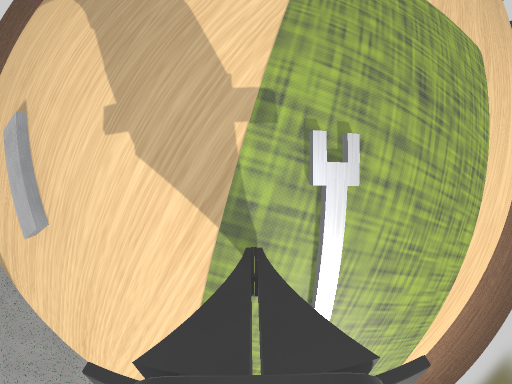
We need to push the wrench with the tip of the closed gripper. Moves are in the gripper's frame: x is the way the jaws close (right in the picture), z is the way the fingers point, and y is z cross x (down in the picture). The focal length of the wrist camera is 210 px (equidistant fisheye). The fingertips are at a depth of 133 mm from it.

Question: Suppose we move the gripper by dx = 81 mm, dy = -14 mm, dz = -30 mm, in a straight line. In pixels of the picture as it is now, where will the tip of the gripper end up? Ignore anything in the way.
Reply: (392, 250)

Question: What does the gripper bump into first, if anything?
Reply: Nothing

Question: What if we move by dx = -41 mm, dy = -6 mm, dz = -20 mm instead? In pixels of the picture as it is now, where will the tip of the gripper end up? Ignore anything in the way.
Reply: (184, 263)

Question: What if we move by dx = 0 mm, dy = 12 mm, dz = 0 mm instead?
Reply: (254, 270)

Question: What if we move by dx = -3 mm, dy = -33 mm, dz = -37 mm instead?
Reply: (246, 236)

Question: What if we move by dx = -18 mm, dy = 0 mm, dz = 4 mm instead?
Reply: (227, 253)

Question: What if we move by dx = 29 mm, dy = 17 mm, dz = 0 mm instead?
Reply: (295, 274)

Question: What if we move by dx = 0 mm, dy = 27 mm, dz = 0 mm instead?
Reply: (254, 287)

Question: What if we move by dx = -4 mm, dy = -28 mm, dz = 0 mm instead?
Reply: (247, 216)
